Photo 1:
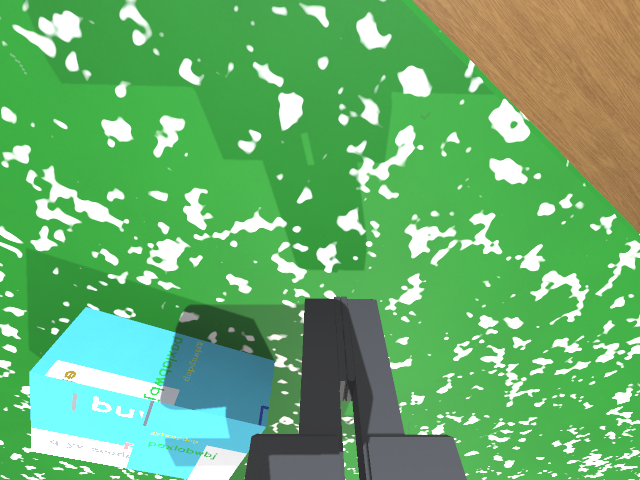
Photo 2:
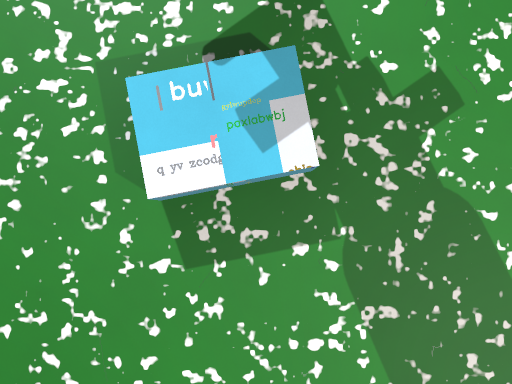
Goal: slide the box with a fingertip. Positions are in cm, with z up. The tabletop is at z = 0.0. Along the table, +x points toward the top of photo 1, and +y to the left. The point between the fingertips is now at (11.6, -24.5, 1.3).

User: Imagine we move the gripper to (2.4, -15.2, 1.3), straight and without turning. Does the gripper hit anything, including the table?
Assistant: Yes.

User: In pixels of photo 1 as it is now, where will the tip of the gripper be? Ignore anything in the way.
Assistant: (156, 435)

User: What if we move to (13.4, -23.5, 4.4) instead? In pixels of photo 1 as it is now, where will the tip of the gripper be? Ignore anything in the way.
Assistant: (310, 343)

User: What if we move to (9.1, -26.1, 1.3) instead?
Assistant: (376, 350)

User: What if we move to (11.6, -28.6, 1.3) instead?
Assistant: (448, 306)

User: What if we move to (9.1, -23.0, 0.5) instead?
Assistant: (302, 336)
